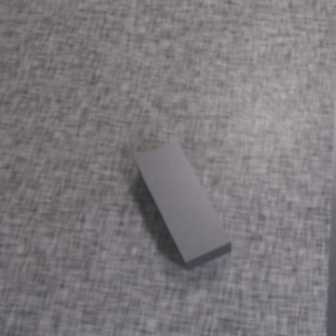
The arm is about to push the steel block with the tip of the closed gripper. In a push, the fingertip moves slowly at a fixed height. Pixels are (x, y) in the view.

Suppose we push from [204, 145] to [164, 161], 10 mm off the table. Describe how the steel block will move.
It slides, and turns counterclockwise by about 25° (seen from above).

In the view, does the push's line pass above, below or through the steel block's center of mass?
Above it

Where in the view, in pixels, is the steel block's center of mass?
[182, 204]

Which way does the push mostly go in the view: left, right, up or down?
left
